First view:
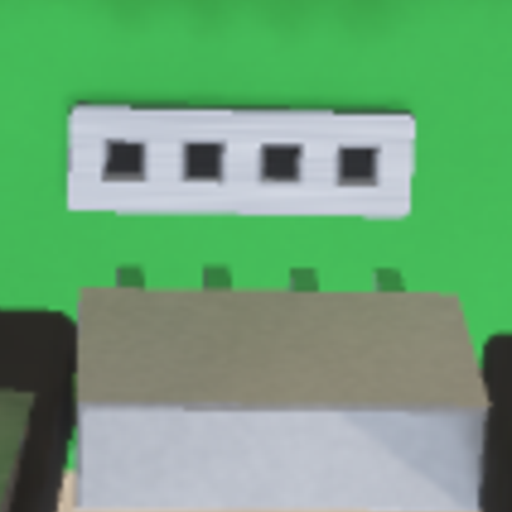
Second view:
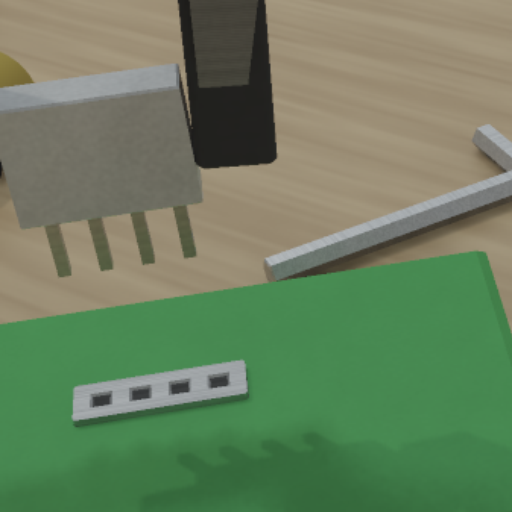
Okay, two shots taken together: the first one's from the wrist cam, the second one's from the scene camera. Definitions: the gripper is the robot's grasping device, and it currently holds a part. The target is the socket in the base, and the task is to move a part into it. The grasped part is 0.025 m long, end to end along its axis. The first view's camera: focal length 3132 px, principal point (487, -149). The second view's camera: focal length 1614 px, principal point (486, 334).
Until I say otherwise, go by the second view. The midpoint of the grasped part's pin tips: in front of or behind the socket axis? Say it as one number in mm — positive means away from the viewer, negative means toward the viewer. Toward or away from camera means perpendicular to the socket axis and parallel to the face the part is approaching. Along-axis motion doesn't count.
-0.3

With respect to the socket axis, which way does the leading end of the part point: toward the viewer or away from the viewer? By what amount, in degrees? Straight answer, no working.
0.4 deg away

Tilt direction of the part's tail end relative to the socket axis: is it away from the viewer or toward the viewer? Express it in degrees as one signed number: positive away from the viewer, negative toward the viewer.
-0.4
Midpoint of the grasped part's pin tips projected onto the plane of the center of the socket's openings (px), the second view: (159, 391)
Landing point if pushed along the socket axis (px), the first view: (243, 158)
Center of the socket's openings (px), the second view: (160, 389)
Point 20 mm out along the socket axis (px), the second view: (129, 264)
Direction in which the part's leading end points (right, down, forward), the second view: [0.07, 0.79, 0.61]
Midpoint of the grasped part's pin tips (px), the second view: (128, 263)
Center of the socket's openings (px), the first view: (242, 163)
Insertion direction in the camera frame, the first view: [-0.12, -0.26, 0.96]
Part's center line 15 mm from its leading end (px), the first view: (272, 383)
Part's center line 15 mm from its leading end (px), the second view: (102, 159)
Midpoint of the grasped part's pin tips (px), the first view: (258, 278)
